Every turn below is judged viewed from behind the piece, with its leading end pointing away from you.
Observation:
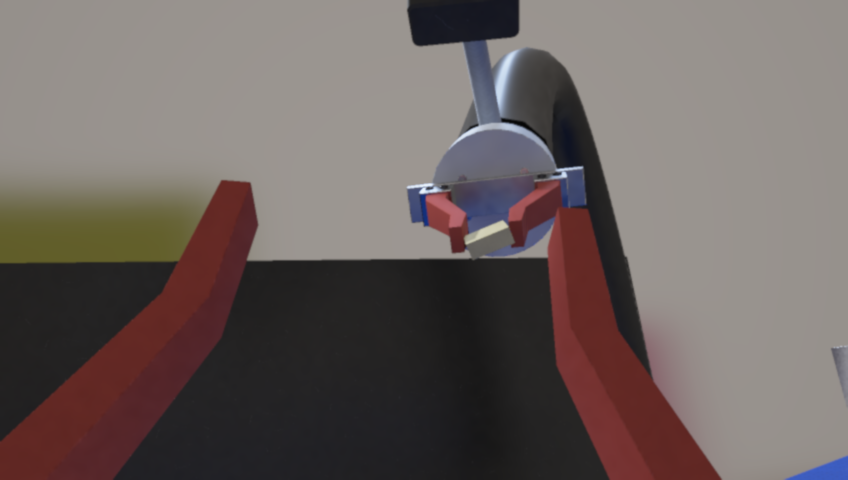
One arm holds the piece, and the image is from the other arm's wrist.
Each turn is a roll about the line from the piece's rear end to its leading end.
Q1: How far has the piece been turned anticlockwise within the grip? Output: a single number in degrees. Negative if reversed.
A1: -16

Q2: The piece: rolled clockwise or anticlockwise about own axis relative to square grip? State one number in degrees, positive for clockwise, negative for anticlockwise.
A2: 16
